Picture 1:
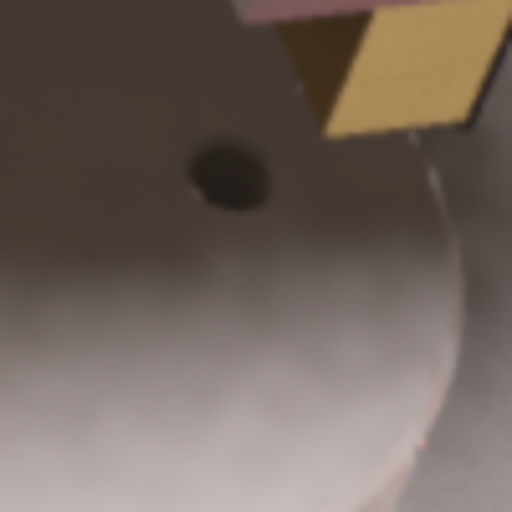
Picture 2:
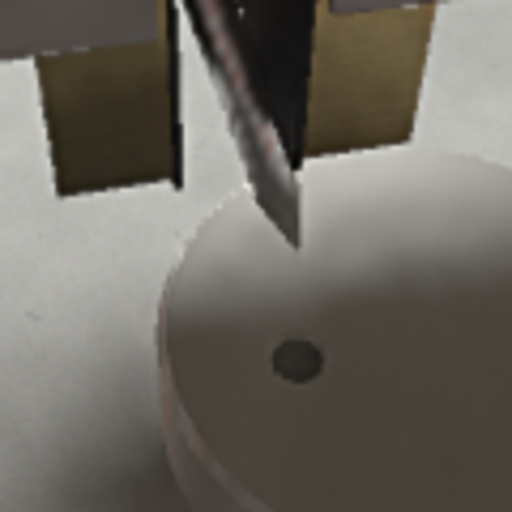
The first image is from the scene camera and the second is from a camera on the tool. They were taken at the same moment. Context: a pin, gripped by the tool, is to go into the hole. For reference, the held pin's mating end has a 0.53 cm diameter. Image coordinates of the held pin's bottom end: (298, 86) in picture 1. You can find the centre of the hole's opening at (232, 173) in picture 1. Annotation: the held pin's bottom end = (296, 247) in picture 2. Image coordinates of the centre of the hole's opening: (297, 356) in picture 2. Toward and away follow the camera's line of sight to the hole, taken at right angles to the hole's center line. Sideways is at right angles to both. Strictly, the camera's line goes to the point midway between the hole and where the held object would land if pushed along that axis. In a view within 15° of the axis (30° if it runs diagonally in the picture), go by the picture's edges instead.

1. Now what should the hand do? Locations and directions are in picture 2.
Tilt the pin's rear end 19° right and 8° closer to the camera, pivoting on its tip. Move the pin 1 mm right and 3 mm closer to the camera. Then guide it straight in.
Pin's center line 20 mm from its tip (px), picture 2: (246, 104)
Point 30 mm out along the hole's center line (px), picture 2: (314, 188)
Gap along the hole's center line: 17 mm
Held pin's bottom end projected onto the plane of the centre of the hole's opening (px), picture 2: (288, 335)
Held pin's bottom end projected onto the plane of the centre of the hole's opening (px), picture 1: (249, 207)
